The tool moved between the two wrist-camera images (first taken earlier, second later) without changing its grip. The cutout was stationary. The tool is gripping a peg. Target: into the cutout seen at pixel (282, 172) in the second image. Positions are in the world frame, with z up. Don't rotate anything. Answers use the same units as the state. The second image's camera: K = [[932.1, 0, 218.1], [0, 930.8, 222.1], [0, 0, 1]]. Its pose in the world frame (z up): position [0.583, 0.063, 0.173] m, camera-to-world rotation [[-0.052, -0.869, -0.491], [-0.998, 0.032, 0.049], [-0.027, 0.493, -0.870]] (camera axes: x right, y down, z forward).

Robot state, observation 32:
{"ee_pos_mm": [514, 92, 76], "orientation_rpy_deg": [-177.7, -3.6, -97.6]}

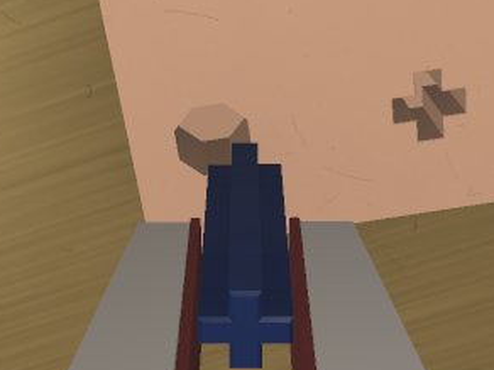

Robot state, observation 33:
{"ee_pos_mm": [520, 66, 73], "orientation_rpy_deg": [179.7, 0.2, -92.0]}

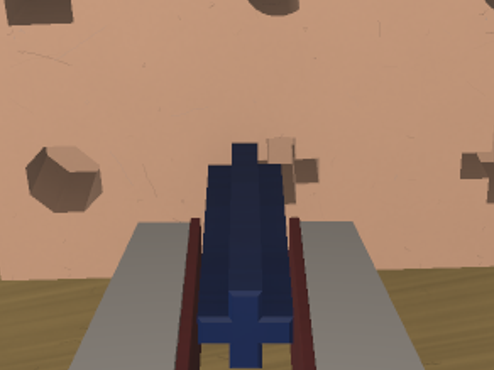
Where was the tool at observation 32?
[514, 92, 76]
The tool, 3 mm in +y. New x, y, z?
[520, 69, 73]
